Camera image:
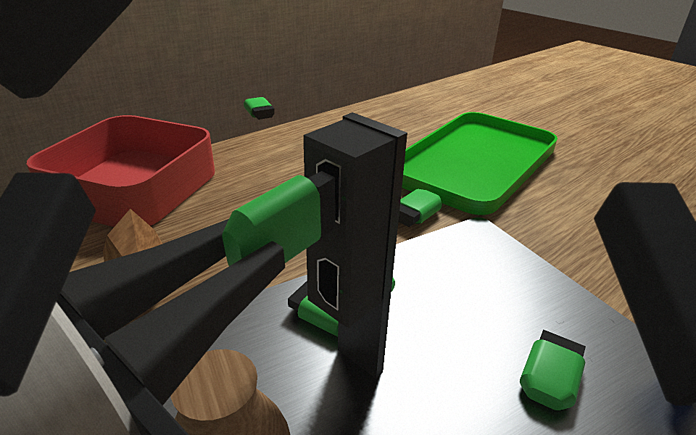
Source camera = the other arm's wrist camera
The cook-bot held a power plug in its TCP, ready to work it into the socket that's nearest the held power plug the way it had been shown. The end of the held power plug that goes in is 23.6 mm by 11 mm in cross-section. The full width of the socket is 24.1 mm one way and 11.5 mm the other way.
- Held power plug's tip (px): (325, 197)
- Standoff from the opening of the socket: 4 mm
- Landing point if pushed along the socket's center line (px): (331, 194)
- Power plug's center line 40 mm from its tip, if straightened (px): (239, 242)
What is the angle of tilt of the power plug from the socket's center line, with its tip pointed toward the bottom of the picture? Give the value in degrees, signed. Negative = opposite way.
-4
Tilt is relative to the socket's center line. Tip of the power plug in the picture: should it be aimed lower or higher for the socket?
lower
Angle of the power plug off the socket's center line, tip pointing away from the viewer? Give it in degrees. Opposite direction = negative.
-1
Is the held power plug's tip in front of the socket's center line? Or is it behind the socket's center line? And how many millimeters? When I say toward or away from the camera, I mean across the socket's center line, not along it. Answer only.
In front, 1 mm
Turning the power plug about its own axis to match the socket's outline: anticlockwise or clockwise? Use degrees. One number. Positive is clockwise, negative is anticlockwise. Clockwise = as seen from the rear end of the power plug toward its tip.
-2
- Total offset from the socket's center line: 2 mm
